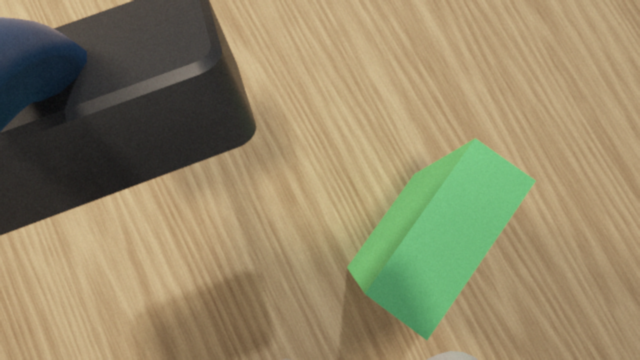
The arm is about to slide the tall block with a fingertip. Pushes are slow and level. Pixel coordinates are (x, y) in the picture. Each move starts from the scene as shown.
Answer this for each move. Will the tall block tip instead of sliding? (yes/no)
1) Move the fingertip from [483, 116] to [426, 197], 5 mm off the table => no
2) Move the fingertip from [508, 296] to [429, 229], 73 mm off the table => yes
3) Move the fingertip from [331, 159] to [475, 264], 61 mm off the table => yes
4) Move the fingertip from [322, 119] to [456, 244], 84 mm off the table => yes
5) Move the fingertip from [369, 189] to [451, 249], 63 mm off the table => yes
